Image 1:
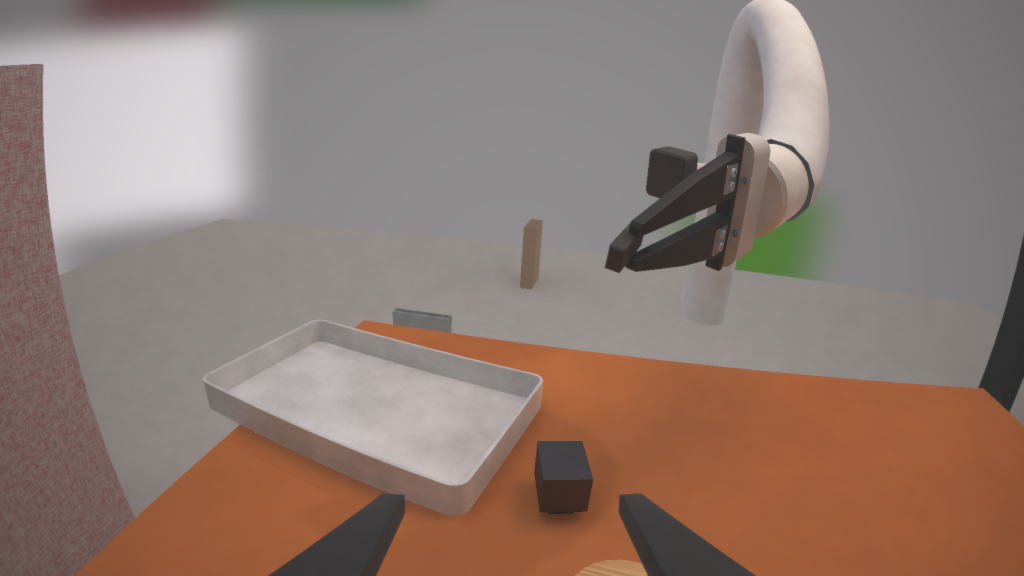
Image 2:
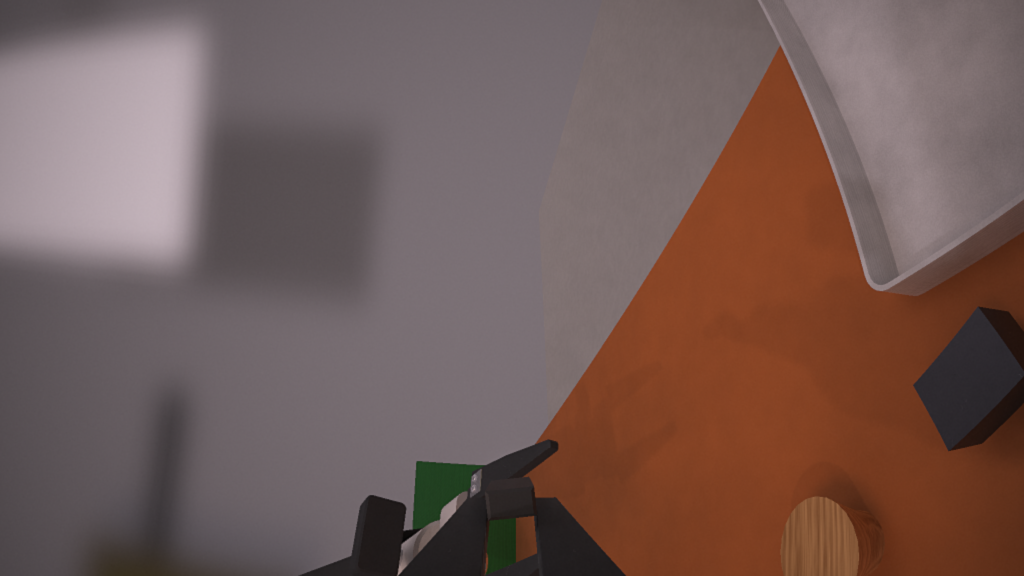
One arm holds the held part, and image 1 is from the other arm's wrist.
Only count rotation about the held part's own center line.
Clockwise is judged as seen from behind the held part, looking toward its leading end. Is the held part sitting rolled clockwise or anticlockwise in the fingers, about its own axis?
Anticlockwise

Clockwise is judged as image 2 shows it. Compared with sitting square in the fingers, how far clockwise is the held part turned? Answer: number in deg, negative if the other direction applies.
-6

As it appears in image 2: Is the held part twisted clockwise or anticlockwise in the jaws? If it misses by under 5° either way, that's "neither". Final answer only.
Anticlockwise

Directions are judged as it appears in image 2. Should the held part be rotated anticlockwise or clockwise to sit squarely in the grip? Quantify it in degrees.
6° clockwise
